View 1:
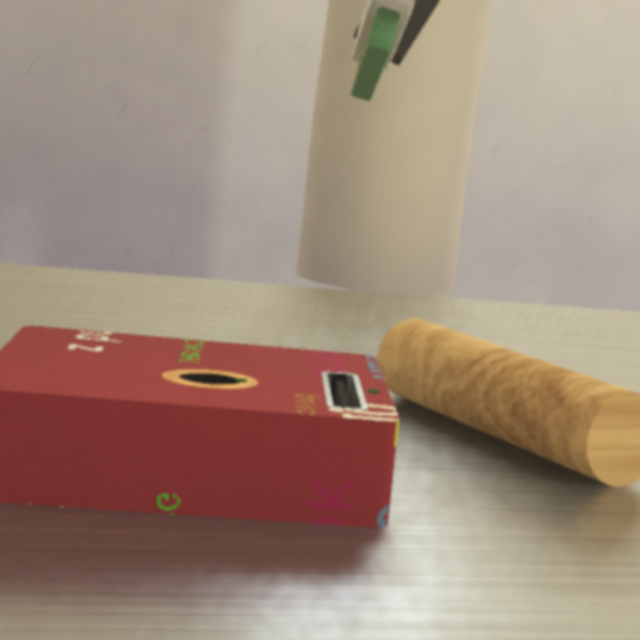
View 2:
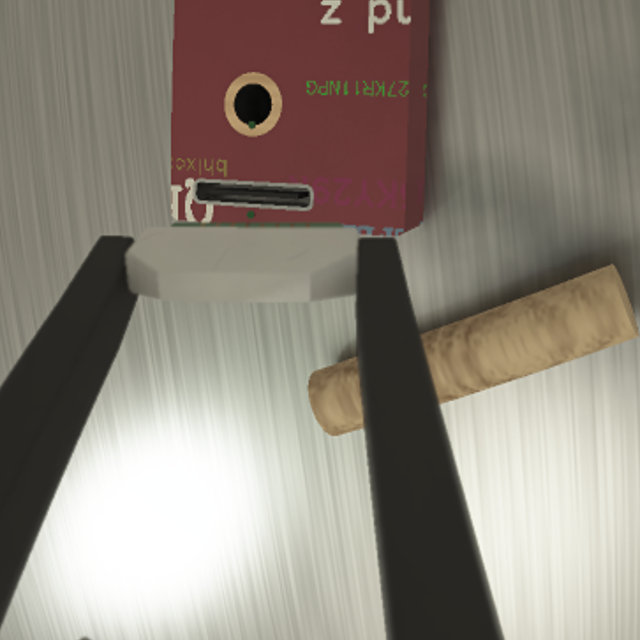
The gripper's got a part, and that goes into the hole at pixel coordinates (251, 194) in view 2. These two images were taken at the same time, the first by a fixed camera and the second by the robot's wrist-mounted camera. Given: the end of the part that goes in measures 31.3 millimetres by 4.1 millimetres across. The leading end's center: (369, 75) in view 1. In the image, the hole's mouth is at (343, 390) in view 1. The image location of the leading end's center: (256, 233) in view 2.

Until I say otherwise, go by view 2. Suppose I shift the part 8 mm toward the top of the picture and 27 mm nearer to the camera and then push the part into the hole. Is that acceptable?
No. That move goes the wrong way. Tilt the part's back end 14° toward the top of the picture and 15° further from the camera, pivoting on its leading end. Shift the part 8 mm toward the top of the picture and 27 mm further from the camera. Then slide it straight in.
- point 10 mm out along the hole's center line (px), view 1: (349, 333)
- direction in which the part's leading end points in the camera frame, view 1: [-0.23, 0.96, -0.19]
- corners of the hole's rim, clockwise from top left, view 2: (196, 181), (310, 188), (309, 207), (196, 200)
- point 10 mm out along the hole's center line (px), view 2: (232, 197)
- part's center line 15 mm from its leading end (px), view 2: (244, 261)
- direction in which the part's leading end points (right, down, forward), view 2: [0.00, -0.28, 0.96]
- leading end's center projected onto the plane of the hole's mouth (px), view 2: (355, 203)
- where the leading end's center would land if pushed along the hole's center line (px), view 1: (340, 362)
